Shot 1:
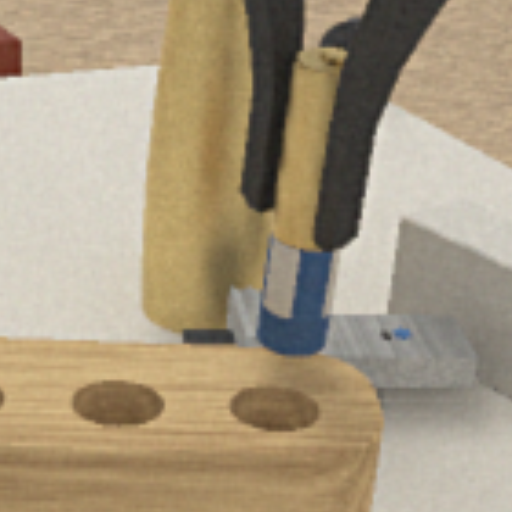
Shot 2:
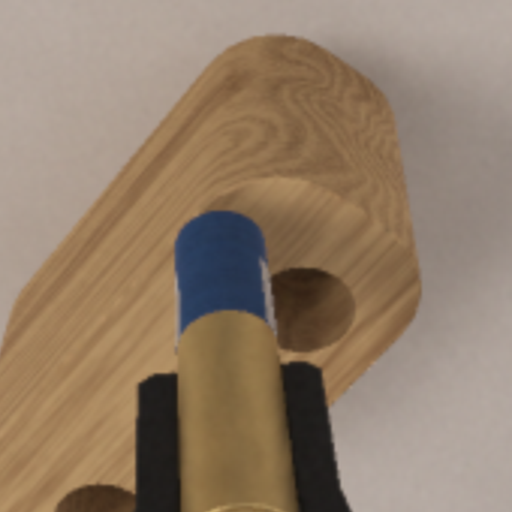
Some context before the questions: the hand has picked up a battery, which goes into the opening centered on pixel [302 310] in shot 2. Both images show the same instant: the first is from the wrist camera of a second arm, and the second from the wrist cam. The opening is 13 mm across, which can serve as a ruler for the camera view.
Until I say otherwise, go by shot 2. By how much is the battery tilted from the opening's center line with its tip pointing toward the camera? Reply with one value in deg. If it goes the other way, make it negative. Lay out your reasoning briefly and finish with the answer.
If it were straight, the battery would be seen about 35° from end-on
It's seen about 37° from end-on
Its back end leans 37 - 35 = 2° away from the camera, so its tip points toward the camera
Answer: 2
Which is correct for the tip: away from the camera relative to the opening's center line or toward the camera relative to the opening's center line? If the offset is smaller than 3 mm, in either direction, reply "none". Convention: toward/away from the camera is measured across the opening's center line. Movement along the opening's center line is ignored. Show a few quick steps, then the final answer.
Shot 2: tip at x=219, y=245, opening at x=302, y=310
Shot 1: tip at x=290, y=340, opening at x=274, y=408
Let g be the gap along the axis, d the offset away from shot 2's camera, and s the offset to the right in shot 2
s ≈ -9.9 mm
In shot 2 it looks -7.7 mm out along the axis: 0.61 g + 0.79 d + 0.04 s = -7.7
In shot 1 it looks 10.4 mm out along the axis: 0.87 g - 0.35 d - 0.35 s = 10.4
Solving: g = 3.2 mm, d = -11.8 mm
Answer: Toward
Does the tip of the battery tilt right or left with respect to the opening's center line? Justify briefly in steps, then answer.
Tip at x=219, y=245
30 mm back along its center line: x=233, y=432
If it were straight, that would be at x=208, y=426
The difference has a component of 25.5 px right
At about 10.47 px/mm, that's 25.5 / 10.47 = 2.4 mm
Its back end leans asin(2.4 / 30) = 5° that way, so its tip points left
Answer: Left
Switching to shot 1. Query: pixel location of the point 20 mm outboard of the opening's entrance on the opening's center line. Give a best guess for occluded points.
x=288, y=279
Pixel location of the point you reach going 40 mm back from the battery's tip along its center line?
x=329, y=89
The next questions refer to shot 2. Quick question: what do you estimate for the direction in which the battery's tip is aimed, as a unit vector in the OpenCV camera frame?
[-0.10, -0.50, 0.86]
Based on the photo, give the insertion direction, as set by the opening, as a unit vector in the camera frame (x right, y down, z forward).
[-0.02, -0.47, 0.88]
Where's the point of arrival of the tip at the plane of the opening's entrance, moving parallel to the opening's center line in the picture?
x=220, y=229
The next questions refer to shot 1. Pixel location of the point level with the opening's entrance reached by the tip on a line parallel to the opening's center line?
x=288, y=359
